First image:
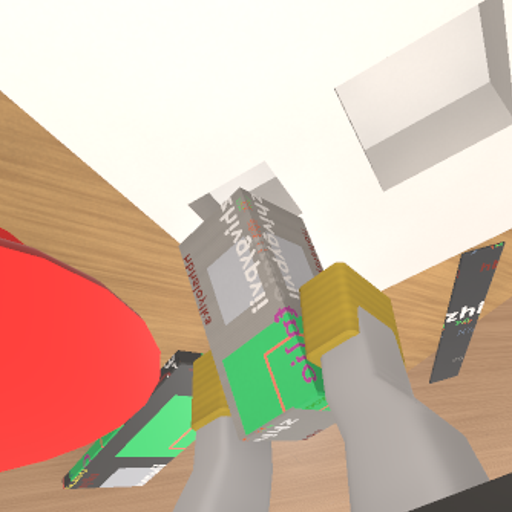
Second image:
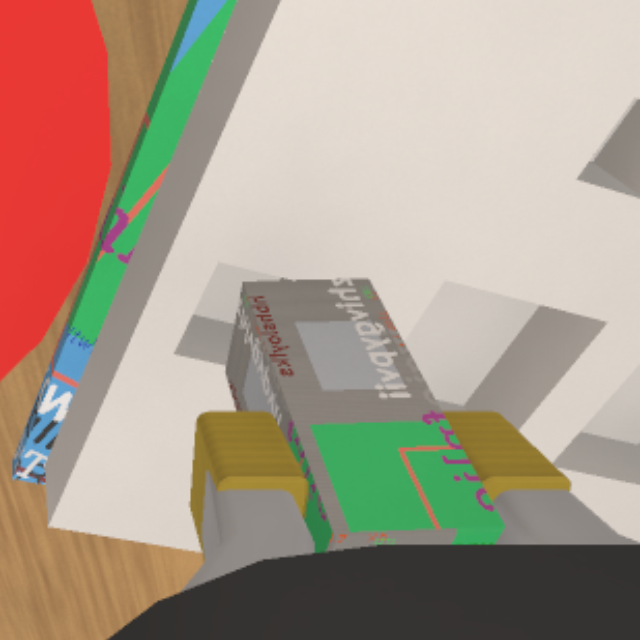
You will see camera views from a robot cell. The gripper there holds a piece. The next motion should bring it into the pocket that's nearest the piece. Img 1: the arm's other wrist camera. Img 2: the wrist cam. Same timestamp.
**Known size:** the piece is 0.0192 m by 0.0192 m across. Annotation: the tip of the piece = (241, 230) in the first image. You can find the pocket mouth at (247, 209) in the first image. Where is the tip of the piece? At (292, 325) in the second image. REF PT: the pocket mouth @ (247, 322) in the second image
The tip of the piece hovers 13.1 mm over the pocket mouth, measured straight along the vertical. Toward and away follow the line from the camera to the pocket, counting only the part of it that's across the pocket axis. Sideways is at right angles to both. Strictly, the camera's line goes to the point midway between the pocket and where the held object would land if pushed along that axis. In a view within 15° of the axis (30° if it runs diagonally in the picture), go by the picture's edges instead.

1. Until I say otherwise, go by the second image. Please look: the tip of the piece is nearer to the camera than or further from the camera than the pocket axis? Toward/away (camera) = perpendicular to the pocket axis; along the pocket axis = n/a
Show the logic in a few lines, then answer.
The second image: tip at (292, 325), pocket at (247, 322)
The first image: tip at (241, 230), pocket at (247, 209)
Let g be the gap along the axis, d the offset away from the second image's camera, and s the offset to the right in the second image
s ≈ 6.5 mm
In the second image it looks 3.1 mm out along the axis: 0.63 g + 0.78 d - 0.03 s = 3.1
In the first image it looks -2.6 mm across the axis (right is positive): 0.89 d + 0.46 s = -2.6
Solving: g = 13.0 mm, d = -6.3 mm
So: Nearer
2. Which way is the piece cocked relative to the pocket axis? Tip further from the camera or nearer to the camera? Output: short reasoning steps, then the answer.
If it were straight, the piece would be seen about 40° from end-on
It's seen about 45° from end-on
Its rear end leans 45 - 40 = 5° further from the camera, so its tip points nearer to the camera
So: Nearer
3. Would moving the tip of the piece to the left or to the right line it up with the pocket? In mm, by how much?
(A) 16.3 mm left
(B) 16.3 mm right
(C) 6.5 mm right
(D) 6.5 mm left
D
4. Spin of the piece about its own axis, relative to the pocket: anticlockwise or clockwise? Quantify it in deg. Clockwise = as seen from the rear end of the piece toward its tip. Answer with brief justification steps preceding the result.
Across its tip, its midline runs from (235, 327) to (349, 324)
Matched to the pocket, that would run from (240, 314) to (343, 336)
So it's rolled about 17° anticlockwise
So: Anticlockwise, 17°
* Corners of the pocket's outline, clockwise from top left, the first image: (187, 204), (264, 160), (303, 213), (233, 250)
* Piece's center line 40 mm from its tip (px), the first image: (302, 397)
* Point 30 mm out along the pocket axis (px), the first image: (278, 312)
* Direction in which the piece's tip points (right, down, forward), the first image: [-0.34, -0.88, 0.34]
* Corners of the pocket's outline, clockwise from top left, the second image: (218, 261), (325, 288), (274, 376), (173, 354)
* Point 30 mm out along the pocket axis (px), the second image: (297, 440)
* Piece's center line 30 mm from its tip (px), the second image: (355, 478)
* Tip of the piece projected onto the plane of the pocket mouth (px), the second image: (270, 281)
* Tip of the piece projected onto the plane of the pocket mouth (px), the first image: (228, 185)
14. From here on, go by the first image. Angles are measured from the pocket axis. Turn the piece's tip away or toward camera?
away
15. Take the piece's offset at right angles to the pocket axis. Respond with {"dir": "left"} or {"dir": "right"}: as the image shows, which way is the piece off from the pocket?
{"dir": "left"}
